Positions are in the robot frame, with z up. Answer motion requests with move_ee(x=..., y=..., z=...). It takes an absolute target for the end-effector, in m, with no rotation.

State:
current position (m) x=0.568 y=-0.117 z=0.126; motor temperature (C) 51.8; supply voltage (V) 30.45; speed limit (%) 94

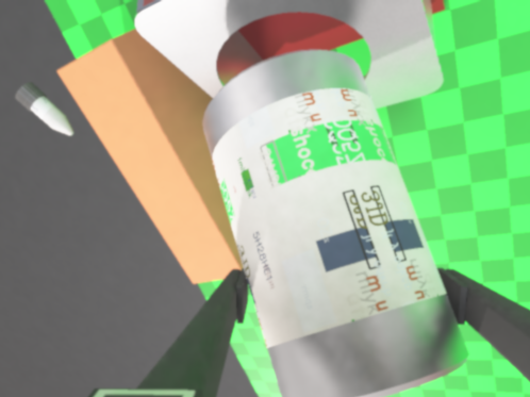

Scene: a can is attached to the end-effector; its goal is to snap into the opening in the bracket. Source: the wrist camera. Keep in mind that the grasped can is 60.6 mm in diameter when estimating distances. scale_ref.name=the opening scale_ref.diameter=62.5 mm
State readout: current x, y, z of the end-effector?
x=0.568 y=-0.117 z=0.126
